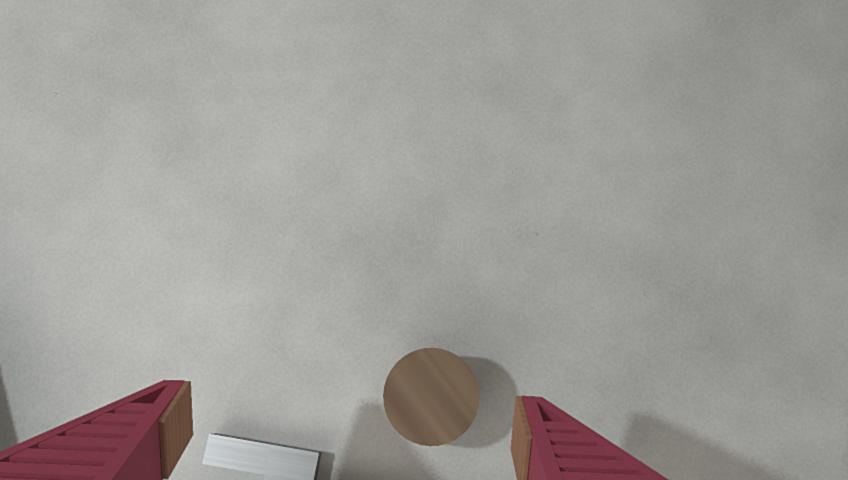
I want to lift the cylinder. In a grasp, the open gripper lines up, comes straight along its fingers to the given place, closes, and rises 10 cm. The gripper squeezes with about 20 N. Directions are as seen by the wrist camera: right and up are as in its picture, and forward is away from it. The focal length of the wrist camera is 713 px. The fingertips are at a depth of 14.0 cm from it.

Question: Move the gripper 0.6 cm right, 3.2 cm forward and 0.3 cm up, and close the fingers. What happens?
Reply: The fingers miss it, and close on air.
